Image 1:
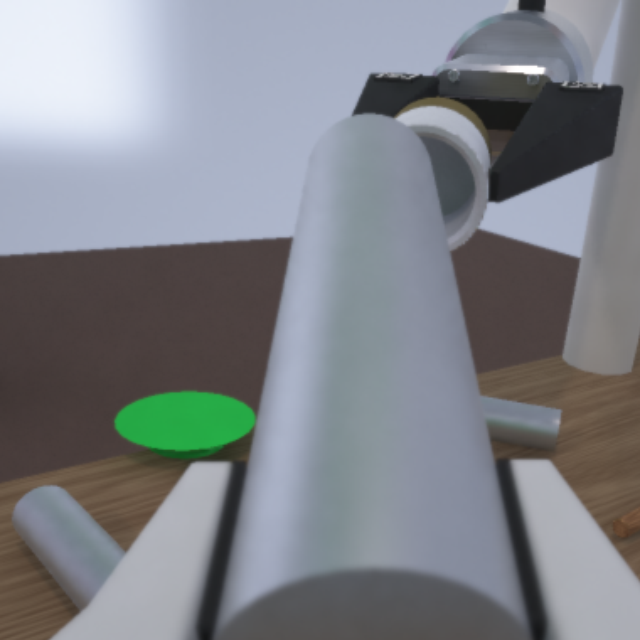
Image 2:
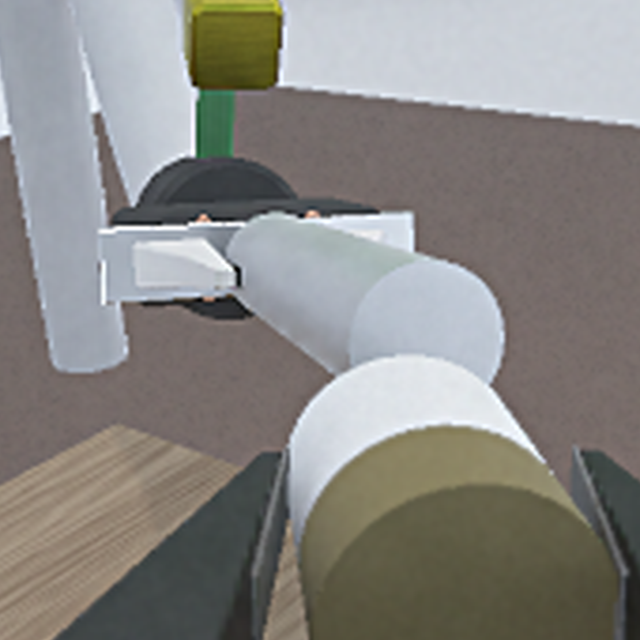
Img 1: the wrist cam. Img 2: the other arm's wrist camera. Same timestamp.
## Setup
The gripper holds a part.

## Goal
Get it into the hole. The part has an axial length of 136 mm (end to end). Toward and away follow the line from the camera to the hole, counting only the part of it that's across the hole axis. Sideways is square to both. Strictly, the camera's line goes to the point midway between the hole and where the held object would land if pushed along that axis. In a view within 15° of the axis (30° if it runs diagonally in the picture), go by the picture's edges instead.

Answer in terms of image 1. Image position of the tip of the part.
(369, 178)

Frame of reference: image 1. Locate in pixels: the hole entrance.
(420, 194)

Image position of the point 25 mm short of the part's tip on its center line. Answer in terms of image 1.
(370, 219)

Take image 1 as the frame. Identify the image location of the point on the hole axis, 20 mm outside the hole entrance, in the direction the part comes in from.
(413, 213)

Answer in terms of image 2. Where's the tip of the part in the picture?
(428, 342)

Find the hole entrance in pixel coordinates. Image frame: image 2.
(403, 467)

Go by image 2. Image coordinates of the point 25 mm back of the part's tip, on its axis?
(387, 322)

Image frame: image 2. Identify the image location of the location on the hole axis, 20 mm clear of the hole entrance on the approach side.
(385, 424)

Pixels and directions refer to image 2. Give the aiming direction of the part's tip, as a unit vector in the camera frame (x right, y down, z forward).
[0.32, 0.20, -0.93]

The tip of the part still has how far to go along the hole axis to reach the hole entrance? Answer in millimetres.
31.5 mm

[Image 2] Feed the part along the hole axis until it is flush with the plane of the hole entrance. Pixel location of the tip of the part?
(462, 398)

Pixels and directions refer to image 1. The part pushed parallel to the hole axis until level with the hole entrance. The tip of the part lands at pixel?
(387, 152)

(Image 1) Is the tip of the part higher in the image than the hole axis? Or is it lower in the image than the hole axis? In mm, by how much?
11.3 mm higher

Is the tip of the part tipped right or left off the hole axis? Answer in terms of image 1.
left

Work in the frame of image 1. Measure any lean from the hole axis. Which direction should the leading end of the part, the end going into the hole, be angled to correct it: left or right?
right

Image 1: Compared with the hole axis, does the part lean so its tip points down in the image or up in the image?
up

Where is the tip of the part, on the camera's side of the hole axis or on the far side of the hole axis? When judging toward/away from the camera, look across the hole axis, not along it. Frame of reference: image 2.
camera's side

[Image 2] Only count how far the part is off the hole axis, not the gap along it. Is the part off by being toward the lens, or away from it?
Toward the lens, 6.0 mm.

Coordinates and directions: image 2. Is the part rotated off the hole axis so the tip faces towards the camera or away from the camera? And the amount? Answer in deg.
1° towards
